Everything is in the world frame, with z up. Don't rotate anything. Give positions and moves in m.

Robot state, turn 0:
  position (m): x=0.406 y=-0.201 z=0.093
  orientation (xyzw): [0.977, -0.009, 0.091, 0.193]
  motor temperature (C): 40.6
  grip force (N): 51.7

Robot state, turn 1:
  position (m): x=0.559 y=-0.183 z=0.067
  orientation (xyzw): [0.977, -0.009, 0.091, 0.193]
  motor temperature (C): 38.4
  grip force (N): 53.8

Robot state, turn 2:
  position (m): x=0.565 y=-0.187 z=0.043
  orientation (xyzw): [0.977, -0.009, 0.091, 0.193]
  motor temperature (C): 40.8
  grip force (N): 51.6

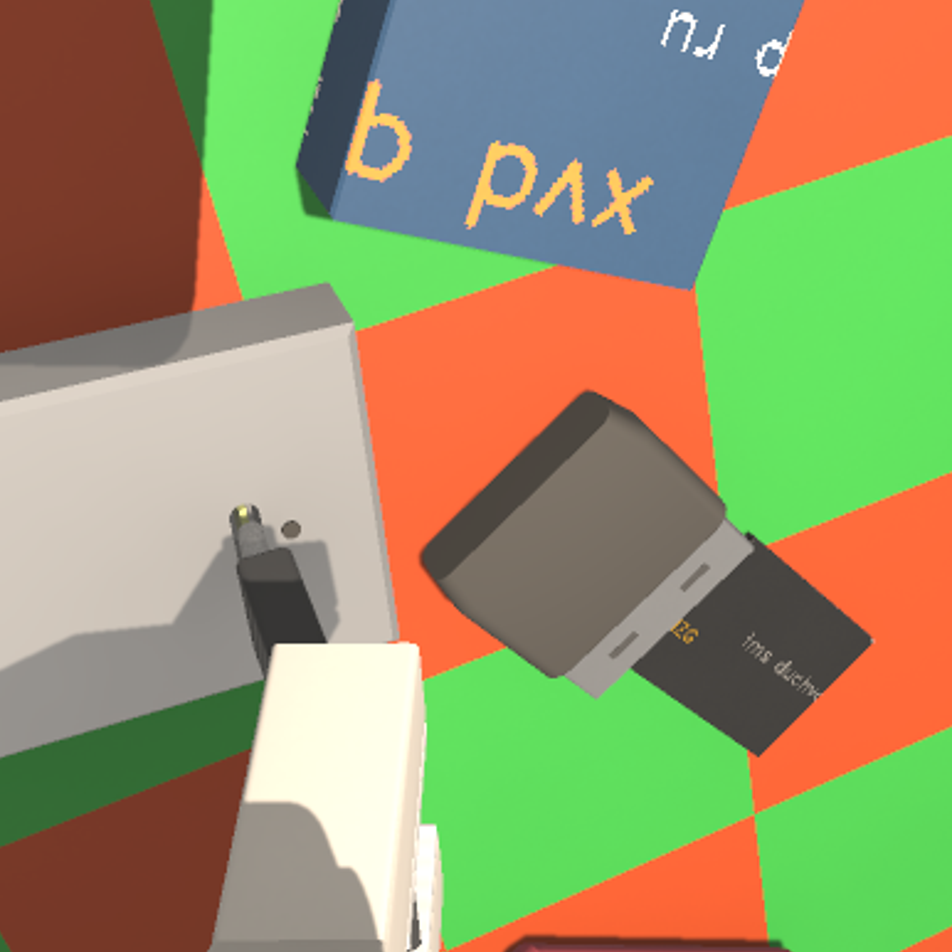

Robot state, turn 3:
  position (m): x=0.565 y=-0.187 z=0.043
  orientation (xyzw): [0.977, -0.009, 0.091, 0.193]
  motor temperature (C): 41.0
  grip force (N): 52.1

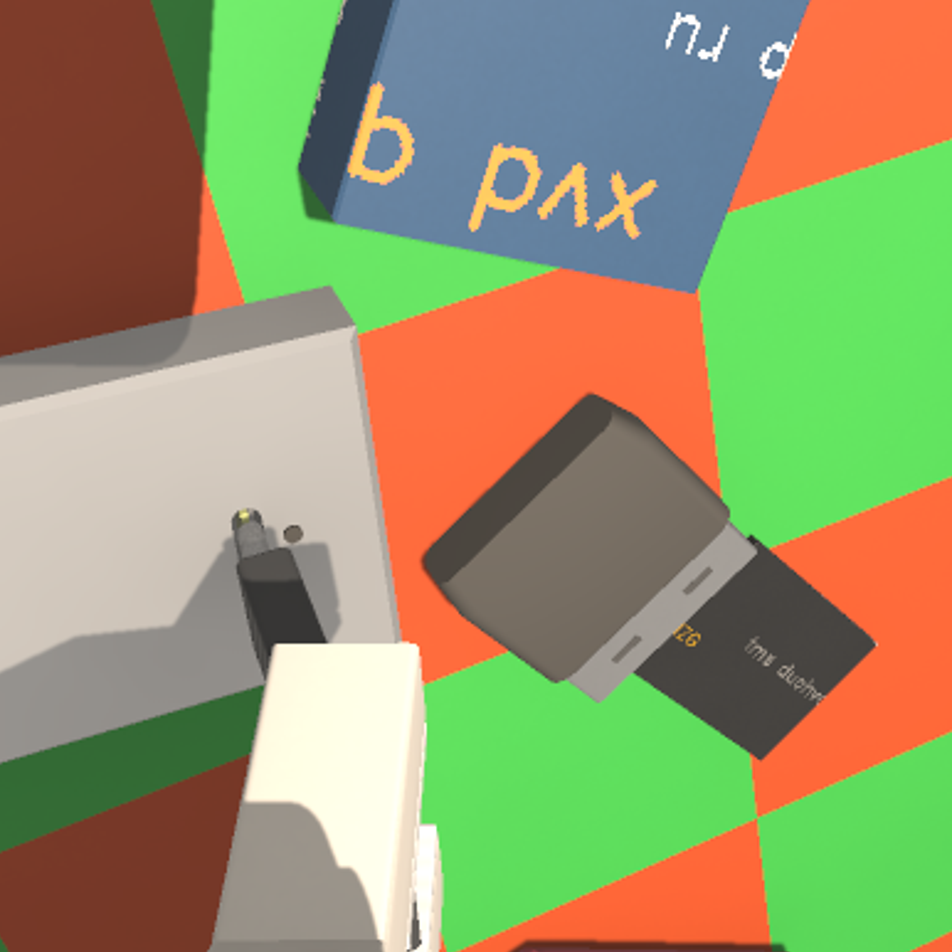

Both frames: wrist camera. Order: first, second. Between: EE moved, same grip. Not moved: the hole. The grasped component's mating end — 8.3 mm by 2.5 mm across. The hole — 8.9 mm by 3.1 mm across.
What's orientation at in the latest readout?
[0.977, -0.009, 0.091, 0.193]
